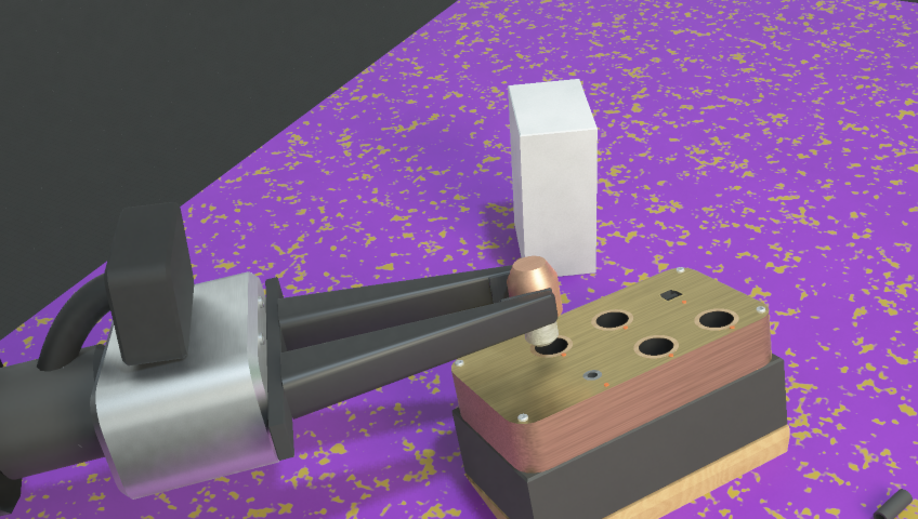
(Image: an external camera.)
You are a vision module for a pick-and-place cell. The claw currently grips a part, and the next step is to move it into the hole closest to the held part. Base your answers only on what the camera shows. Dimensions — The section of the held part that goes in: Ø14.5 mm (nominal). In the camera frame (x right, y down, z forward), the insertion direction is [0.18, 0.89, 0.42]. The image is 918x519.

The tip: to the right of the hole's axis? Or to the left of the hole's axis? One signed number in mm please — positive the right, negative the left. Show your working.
Tip at [542, 340], hole at [551, 346]
Gap along the axis ≈ 6.6 mm
Pushed straight in, it lands at [544, 353]
Its miss has a component of 7.7 px to the left
Scale that way ≈ 2.3 px/mm
Offset = 7.7 / 2.3 = 3.3 mm
Answer: -3.3
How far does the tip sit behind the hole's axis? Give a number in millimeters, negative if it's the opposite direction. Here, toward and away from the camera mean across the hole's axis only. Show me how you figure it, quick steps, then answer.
Tip at [542, 340], hole at [551, 346]
Gap along the axis ≈ 6.6 mm
Pushed straight in, it lands at [544, 353]
Its miss has a component of 6.1 px toward the viewer
Scale that way ≈ 1.16 px/mm
Offset = 6.1 / 1.16 = 5.3 mm
Answer: -5.3
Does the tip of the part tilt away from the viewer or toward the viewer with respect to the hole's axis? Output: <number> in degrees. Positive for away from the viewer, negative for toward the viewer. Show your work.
If it were straight, the part would be seen about 60° from end-on
It's seen about 60° from end-on
Its tail end leans 60 - 60 = 0°
Answer: 0
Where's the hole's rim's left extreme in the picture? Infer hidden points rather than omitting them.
[534, 348]
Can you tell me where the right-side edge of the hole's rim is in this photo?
[568, 343]
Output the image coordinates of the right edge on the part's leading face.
[554, 338]
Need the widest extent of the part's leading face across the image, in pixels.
23
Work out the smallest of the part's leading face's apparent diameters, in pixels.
12
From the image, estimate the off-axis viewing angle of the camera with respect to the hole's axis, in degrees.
60
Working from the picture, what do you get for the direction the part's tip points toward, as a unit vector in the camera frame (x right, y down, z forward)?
[0.18, 0.89, 0.43]
